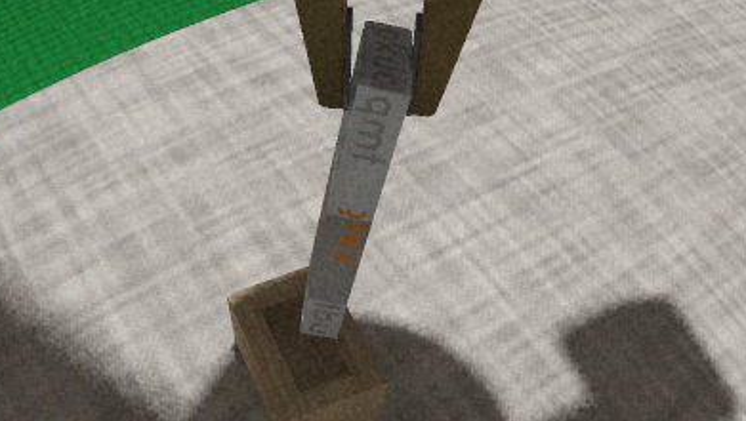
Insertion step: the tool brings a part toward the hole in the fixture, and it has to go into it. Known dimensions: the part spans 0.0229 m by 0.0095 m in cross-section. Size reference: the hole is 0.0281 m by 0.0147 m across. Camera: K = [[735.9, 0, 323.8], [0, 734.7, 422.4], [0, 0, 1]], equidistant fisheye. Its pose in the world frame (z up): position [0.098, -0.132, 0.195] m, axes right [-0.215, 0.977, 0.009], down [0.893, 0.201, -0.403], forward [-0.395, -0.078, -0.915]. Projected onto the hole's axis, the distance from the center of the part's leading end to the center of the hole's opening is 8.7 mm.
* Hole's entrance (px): (304, 336)
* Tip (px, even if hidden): (321, 302)
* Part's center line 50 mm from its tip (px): (358, 161)
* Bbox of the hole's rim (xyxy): [259, 288, 351, 389]
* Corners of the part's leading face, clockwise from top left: (311, 270), (339, 274), (332, 337), (303, 332)
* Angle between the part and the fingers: 11°
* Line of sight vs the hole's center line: 30°
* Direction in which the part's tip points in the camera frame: [-0.16, 0.47, 0.87]
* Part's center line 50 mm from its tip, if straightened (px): (323, 171)
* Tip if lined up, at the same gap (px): (303, 319)
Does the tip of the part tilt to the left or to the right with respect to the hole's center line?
Left
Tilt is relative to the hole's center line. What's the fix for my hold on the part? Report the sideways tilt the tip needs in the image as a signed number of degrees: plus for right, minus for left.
9°
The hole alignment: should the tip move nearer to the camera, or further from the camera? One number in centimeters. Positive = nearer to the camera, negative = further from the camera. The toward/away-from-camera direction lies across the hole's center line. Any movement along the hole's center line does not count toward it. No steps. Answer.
0.5
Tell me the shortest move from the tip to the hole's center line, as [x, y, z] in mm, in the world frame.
[6.2, -3.3, 0.0]
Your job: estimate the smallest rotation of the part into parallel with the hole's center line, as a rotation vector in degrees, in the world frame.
[7, 6, 0]
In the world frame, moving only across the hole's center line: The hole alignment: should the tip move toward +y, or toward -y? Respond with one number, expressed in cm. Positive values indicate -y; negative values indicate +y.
0.3
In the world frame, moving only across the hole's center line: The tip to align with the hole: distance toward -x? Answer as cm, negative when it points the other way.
-0.6
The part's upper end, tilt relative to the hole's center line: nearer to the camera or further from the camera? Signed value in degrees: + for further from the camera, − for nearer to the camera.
4
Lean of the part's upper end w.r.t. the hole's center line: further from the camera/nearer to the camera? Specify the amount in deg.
Further, 4°
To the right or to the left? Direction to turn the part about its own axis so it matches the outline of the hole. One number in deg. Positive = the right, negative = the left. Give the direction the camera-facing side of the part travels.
30
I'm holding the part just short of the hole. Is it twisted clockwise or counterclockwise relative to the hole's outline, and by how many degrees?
Clockwise, 30 degrees.
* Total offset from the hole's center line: 0.7 cm
